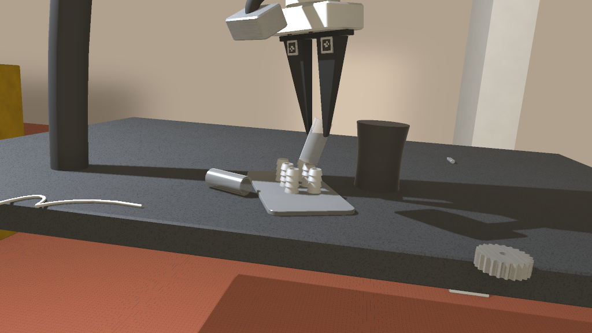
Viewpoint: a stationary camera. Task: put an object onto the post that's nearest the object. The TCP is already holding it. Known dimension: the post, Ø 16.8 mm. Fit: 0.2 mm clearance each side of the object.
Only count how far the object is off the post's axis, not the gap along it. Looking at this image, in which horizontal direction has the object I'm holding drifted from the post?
To the left.

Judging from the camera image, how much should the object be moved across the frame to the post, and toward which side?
2.1 mm toward the right

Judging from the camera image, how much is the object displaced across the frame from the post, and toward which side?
2.1 mm toward the left

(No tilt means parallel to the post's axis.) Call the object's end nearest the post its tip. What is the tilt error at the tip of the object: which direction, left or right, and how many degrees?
Left, 17°
